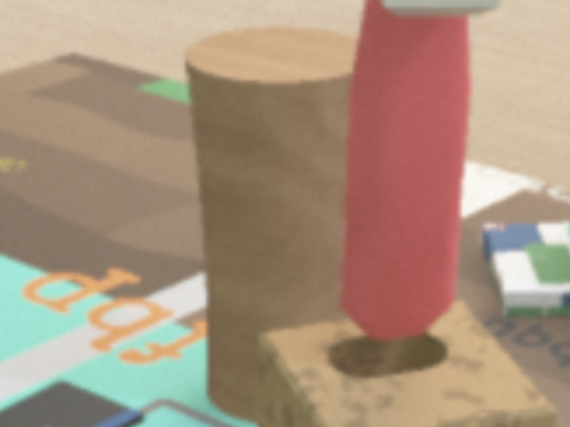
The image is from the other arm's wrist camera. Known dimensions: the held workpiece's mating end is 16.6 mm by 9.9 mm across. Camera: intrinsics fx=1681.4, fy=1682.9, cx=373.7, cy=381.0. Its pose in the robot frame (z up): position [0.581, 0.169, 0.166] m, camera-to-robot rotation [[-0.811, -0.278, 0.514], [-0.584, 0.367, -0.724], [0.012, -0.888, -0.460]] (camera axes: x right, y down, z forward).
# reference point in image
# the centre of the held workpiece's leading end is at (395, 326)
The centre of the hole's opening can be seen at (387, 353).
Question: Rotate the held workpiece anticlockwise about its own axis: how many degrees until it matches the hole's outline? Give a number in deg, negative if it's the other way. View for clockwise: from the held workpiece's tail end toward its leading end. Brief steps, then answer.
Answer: Across its leading end, its midline runs from (363, 331) to (427, 321)
Matched to the hole, that would run from (363, 332) to (427, 321)
So it's rolled about 1° clockwise
Answer: 1
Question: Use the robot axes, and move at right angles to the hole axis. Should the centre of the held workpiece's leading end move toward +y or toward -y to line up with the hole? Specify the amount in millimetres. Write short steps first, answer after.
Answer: Move to the right ≈ -0.9 mm, along [-0.83, -0.55, -0.04]
Move away from the viewer ≈ -1.6 mm, along [0.55, -0.83, 0.09]
y: -0.9 × -0.55 + -1.6 × -0.83 = 1.8 mm
Answer: 1.8 mm +y
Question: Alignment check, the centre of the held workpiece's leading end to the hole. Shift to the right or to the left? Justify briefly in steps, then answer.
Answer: Leading end at (395, 326), hole at (387, 353)
Gap along the axis ≈ 3.5 mm
Pushed straight in, it lands at (394, 348)
Its miss has a component of 6.1 px to the right
Scale that way ≈ 6.98 px/mm
Offset = 6.1 / 6.98 = 0.9 mm
Answer: Left
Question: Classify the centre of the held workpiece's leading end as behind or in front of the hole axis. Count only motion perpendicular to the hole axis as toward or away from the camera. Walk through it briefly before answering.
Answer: Leading end at (395, 326), hole at (387, 353)
Gap along the axis ≈ 3.5 mm
Pushed straight in, it lands at (394, 348)
Its miss has a component of 5.8 px away from the viewer
Scale that way ≈ 3.63 px/mm
Offset = 5.8 / 3.63 = 1.6 mm
Answer: Behind
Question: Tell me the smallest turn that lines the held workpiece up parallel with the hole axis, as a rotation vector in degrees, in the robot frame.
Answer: [0, 0, 0]
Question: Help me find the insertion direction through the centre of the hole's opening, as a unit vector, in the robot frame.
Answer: [0.08, -0.05, -1.00]
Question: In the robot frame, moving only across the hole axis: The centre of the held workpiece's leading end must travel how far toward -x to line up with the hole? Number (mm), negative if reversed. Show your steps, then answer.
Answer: Move to the right ≈ -0.9 mm, along [-0.83, -0.55, -0.04]
Move away from the viewer ≈ -1.6 mm, along [0.55, -0.83, 0.09]
x: -0.9 × -0.83 + -1.6 × 0.55 = -0.1 mm
Answer: 0.1
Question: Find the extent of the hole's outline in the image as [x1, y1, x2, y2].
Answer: [327, 329, 448, 378]
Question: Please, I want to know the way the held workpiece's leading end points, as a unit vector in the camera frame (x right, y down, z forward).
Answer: [-0.05, 0.84, 0.54]
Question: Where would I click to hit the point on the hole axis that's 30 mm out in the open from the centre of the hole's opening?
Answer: (399, 161)
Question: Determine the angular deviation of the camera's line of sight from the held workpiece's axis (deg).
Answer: 59
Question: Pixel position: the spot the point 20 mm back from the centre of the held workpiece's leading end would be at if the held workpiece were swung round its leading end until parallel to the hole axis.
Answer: (403, 200)
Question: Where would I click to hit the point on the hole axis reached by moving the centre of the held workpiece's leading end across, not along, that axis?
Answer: (389, 332)
